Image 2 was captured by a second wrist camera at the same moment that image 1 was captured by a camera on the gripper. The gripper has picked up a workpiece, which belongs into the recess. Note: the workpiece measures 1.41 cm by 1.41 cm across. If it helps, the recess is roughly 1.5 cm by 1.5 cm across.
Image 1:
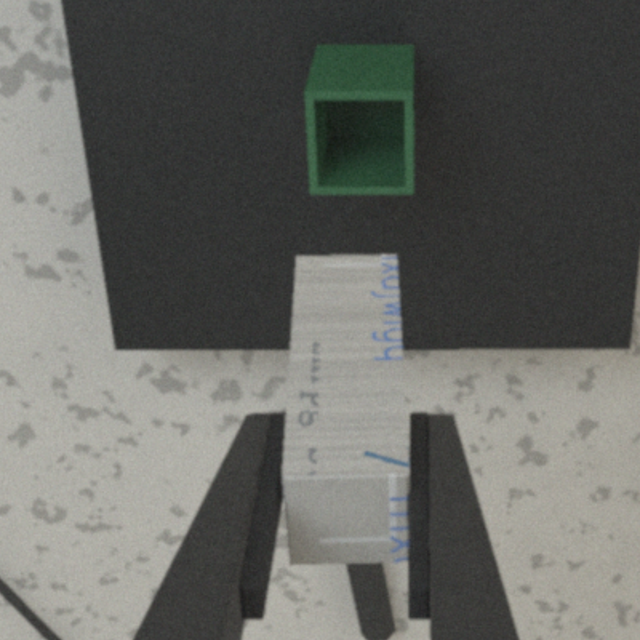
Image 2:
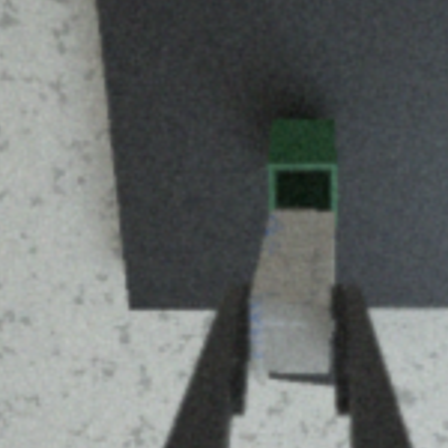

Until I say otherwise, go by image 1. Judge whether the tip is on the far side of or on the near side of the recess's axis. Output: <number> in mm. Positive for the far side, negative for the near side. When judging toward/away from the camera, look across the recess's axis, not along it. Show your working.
Image 1: tip at [348, 296], recess at [360, 144]
Image 2: tip at [303, 240], recess at [303, 194]
Let g be the gap along the axis, d the offset away from image 1's camera, and s the offset to the right in image 1
s ≈ 0.9 mm
In image 1 it looks 21.4 mm out along the axis: 0.32 g + 0.95 d - 0.01 s = 21.4
In image 2 it looks 10.1 mm out along the axis: 0.45 g - 0.89 d - 0.11 s = 10.1
Solving: g = 40.4 mm, d = 8.9 mm
=> +8.9
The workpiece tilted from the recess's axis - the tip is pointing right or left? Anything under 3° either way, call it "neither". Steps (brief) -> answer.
Tip at [348, 296]
30 mm back along its center line: [348, 428]
If it were straight, that would be at [336, 402]
The difference has a component of 15.0 px right
At about 8.08 px/mm, that's 15.0 / 8.08 = 1.9 mm
Its back end leans asin(1.9 / 30) = 4° that way, so its tip points left
=> left
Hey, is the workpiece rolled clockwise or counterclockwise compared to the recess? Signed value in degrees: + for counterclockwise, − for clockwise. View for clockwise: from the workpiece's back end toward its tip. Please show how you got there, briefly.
Across its tip, its midline runs from [299, 297] to [397, 295]
Matched to the recess, that would run from [299, 297] to [397, 295]
So it's rolled about 0°
=> 0
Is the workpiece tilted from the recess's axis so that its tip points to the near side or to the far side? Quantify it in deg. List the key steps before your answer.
If it were straight, the workpiece would be seen about 26° from end-on
It's seen about 33° from end-on
Its back end leans 33 - 26 = 7° to the far side, so its tip points to the near side
=> near side, 7°
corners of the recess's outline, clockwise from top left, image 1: [313, 99], [404, 99], [405, 186], [317, 186]
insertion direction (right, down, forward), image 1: [-0.01, -0.53, 0.85]
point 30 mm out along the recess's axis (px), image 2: [302, 252]
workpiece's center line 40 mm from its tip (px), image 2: [291, 321]
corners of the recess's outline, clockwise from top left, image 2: [273, 168], [332, 168], [331, 220], [274, 220]
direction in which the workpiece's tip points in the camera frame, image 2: [0.04, -0.34, 0.94]
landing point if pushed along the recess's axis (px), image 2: [304, 163]
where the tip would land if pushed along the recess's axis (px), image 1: [359, 195]
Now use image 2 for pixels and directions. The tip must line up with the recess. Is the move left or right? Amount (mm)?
left, 0.1 mm
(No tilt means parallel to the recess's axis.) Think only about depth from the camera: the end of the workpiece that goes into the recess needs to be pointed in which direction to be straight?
Toward the camera
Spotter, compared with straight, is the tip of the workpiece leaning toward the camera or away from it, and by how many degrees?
Away from the camera, 8°
